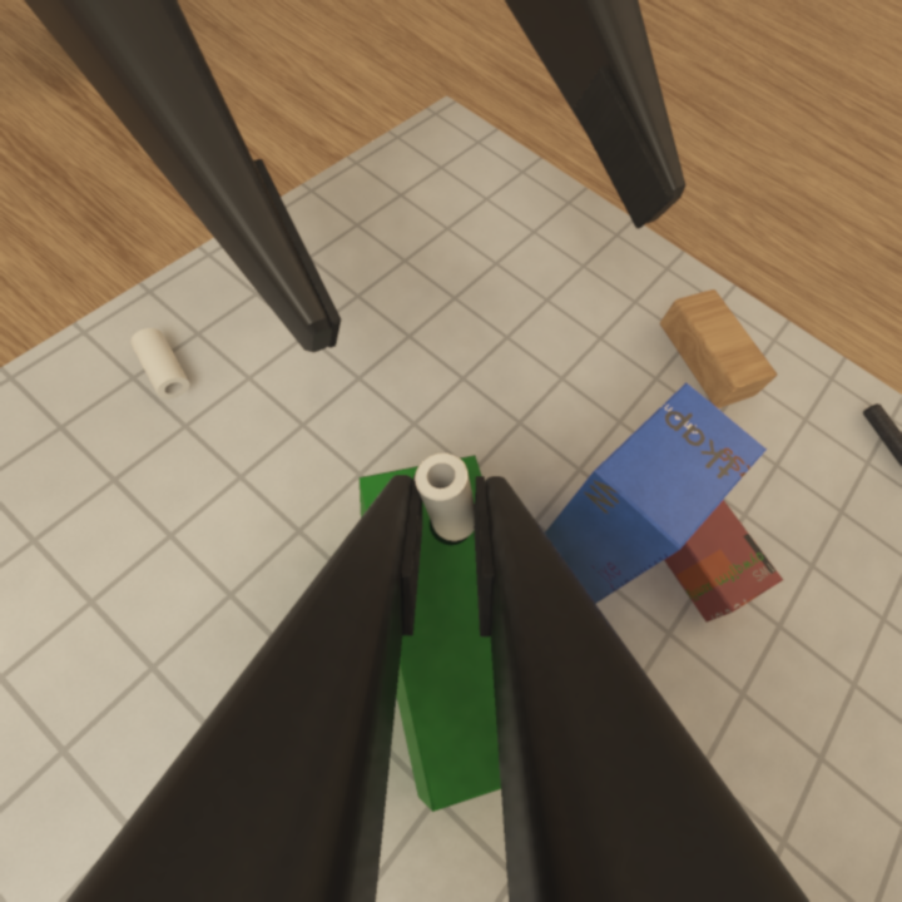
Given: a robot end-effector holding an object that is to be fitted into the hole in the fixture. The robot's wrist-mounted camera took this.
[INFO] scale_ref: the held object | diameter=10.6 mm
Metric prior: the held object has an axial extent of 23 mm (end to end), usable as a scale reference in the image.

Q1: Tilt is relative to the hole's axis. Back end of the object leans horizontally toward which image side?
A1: Left
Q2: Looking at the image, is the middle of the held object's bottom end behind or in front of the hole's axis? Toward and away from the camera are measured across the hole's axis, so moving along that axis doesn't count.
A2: in front
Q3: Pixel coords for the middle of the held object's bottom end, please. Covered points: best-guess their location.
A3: [455, 519]
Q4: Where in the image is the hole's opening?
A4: [450, 524]
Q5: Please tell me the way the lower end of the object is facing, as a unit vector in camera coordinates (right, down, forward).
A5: [0.12, 0.47, 0.87]
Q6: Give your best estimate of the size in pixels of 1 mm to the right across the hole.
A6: 4.0
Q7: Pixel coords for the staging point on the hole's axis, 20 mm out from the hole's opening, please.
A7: [461, 493]
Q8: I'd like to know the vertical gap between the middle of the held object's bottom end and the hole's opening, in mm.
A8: 9.0 mm
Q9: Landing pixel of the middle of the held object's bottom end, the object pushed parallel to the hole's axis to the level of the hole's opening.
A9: [450, 531]
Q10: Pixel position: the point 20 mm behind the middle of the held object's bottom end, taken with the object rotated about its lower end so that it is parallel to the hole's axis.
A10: [467, 485]
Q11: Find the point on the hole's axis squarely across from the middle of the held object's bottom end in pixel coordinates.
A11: [454, 511]
